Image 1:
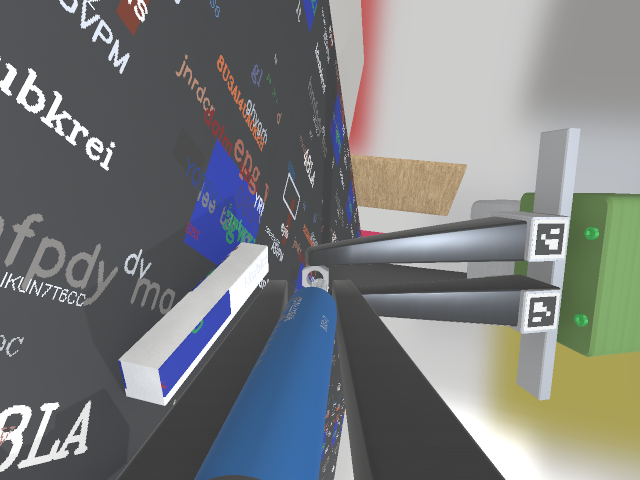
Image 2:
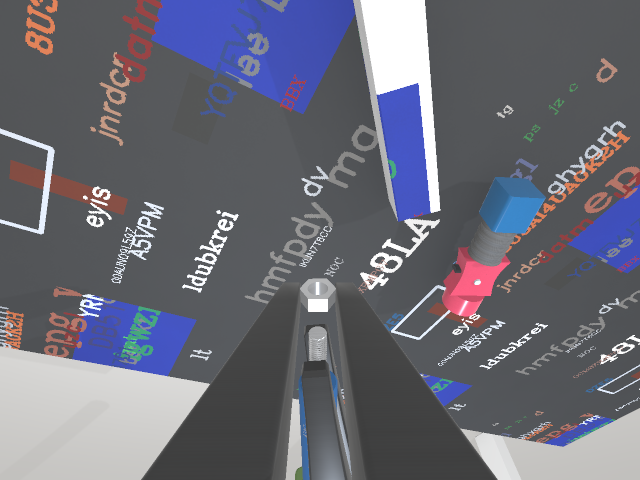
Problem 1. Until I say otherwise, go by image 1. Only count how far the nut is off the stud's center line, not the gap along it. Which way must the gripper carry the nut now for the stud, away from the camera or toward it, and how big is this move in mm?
Toward the camera, 1 mm.

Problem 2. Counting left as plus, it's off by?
2 mm

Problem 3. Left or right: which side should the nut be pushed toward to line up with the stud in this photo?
right
